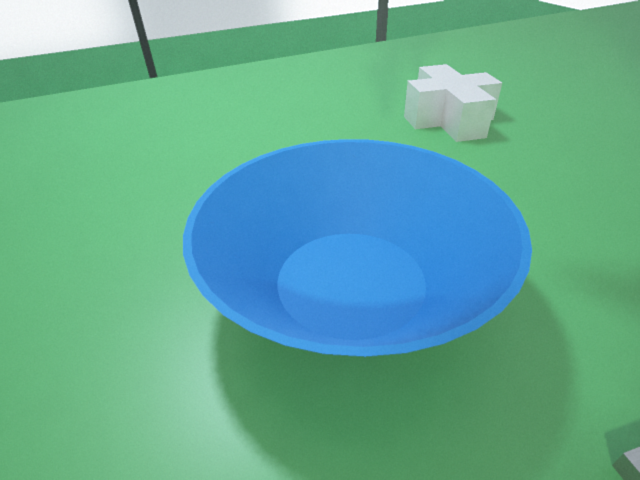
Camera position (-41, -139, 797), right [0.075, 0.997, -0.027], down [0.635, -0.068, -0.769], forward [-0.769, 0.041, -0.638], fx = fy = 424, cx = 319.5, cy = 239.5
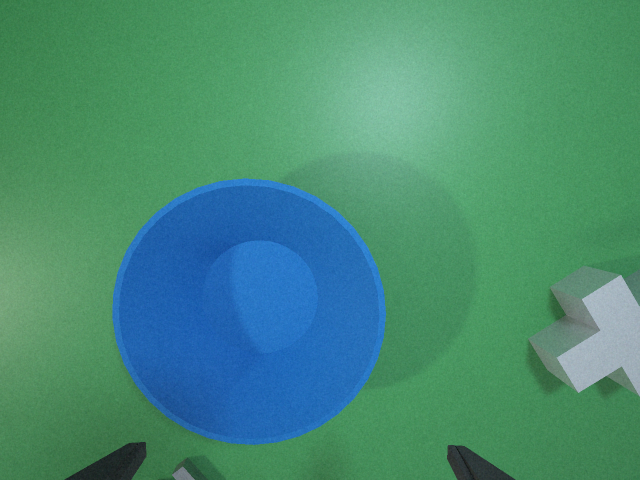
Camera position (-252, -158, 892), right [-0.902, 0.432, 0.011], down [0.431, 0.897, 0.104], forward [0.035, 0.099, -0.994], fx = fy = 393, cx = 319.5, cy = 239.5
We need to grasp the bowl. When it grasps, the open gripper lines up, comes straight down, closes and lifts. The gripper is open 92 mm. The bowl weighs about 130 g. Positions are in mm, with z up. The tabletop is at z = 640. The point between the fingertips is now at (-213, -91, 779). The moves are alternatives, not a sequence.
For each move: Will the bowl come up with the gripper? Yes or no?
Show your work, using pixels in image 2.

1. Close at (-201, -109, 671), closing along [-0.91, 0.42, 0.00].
Open fingertips: (194, 315) and (353, 313)
Their height above the table: 31 mm
Way in: a finger hits the bowl at (362, 311).
Answer: No

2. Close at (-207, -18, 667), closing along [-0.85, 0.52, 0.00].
Open fingertips: (273, 432) and (423, 446)
Their height above the table: 27 mm
Way in: a finger hits the bowl at (256, 443).
Answer: No
